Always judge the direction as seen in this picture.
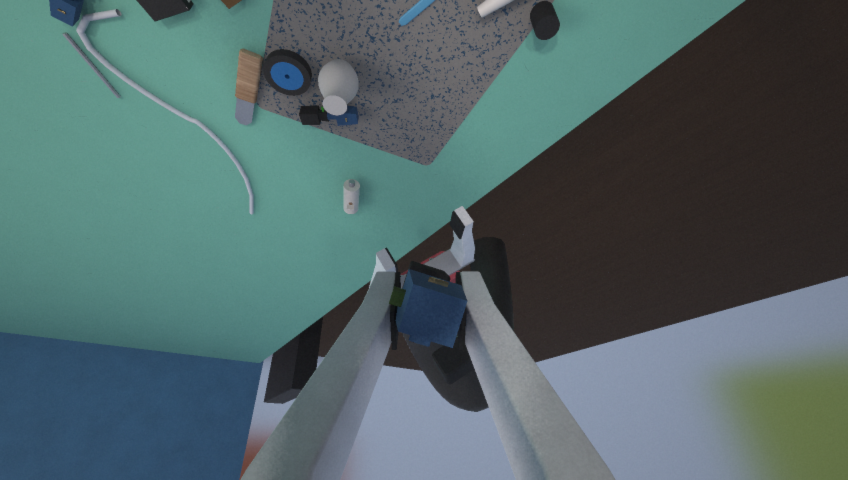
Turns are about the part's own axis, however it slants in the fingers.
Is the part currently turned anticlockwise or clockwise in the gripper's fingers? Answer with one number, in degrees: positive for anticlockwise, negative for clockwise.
-17.7
